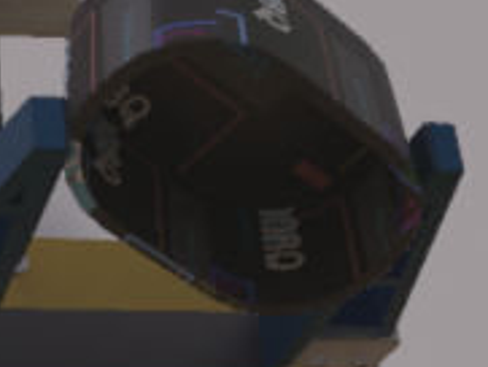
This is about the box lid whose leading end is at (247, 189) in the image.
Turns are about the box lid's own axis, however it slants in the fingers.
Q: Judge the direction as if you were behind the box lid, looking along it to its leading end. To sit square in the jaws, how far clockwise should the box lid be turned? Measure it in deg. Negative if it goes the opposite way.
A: 30
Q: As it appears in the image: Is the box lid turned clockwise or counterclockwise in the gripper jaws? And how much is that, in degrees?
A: 30 degrees clockwise
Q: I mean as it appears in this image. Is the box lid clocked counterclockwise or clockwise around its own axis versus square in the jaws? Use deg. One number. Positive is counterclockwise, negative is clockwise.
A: -30
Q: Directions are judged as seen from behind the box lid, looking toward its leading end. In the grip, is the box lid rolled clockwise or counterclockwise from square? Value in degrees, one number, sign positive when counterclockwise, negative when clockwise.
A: 30
